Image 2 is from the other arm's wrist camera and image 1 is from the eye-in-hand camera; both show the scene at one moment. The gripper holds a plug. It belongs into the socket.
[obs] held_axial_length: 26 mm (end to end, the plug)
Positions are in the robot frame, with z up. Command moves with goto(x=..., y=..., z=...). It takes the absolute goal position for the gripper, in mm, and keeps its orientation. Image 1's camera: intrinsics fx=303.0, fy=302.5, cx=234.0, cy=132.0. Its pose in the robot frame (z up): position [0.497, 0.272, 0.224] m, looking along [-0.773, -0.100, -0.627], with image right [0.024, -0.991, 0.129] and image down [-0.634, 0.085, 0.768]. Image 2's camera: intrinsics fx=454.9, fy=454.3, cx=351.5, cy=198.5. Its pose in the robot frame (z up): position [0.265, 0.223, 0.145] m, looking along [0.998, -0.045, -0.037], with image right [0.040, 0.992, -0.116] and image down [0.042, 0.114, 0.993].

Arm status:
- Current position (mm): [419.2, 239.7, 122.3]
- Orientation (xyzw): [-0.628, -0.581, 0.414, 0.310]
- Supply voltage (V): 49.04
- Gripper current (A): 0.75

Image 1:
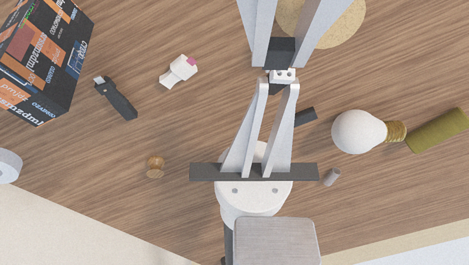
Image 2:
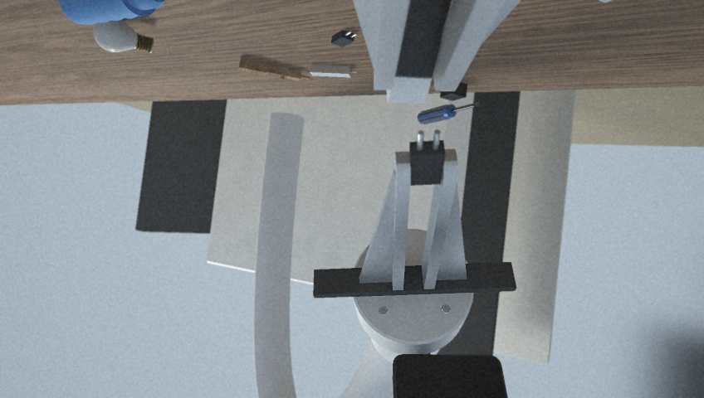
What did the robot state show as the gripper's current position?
[419.2, 239.7, 122.3]

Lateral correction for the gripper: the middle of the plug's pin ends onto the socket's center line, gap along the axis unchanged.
goto(x=419.7, y=230.3, z=121.0)

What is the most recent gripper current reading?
0.75 A
